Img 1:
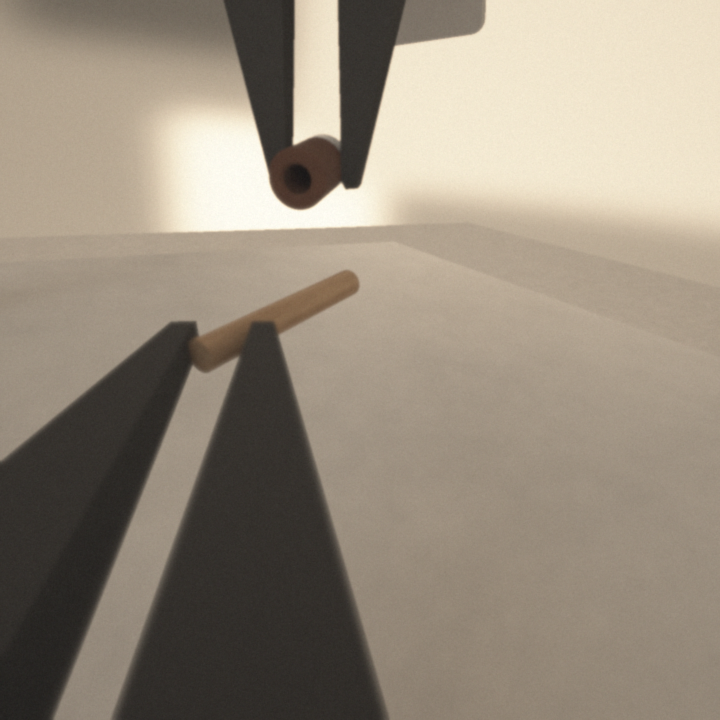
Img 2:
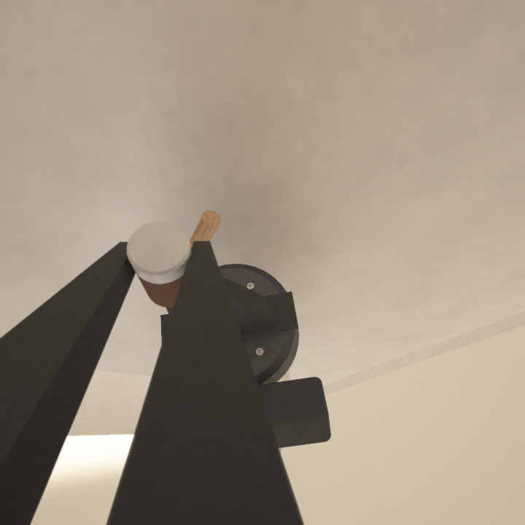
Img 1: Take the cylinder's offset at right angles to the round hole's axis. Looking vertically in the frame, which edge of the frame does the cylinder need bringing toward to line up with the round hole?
The top edge
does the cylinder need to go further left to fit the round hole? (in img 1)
yes
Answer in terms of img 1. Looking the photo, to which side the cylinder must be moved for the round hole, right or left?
Left
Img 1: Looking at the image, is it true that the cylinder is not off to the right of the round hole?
No
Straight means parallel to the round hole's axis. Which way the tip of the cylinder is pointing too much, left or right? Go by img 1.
It points too much to the right.
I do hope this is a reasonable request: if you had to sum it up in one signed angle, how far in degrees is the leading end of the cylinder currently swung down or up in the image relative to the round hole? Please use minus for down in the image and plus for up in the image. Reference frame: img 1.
-3°
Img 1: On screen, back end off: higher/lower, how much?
Higher, 3°
